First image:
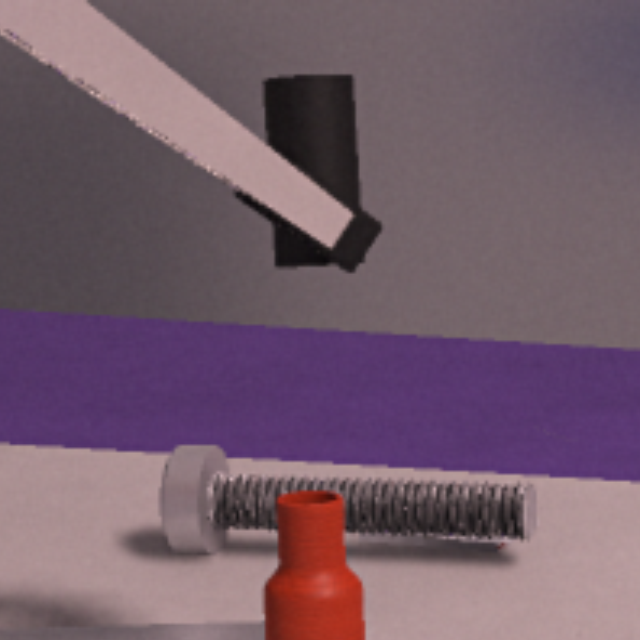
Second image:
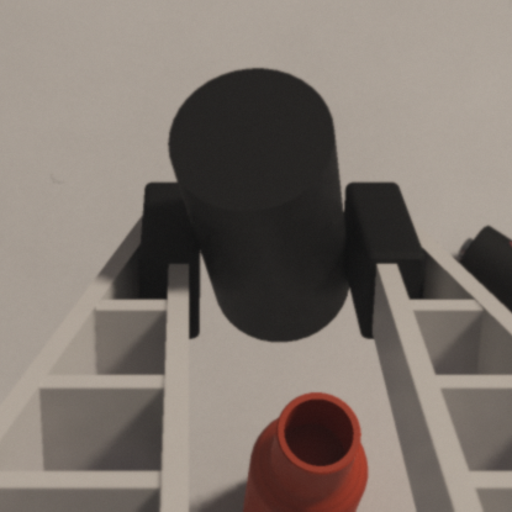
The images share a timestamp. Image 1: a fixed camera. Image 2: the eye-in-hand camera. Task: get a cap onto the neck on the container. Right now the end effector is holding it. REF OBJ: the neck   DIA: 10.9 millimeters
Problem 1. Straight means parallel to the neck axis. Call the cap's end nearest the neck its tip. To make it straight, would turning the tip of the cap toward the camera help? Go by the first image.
No
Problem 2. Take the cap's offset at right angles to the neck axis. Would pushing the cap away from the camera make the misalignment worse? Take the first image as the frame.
Yes
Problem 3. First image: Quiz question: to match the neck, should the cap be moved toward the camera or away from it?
Toward it
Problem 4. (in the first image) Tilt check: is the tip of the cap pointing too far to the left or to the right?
right
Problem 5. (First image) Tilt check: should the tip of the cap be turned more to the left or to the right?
left
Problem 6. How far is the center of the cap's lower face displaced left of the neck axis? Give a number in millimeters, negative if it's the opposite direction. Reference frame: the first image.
-3.1
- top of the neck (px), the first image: (309, 497)
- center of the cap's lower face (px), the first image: (320, 265)
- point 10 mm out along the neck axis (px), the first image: (307, 436)
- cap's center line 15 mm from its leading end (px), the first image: (313, 168)
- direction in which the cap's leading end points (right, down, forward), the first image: [0.05, 0.98, 0.19]
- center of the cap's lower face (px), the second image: (281, 280)
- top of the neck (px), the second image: (318, 432)
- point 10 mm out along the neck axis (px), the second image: (326, 405)
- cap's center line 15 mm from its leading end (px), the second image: (267, 212)
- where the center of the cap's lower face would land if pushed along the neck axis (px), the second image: (264, 397)
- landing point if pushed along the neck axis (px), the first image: (328, 486)
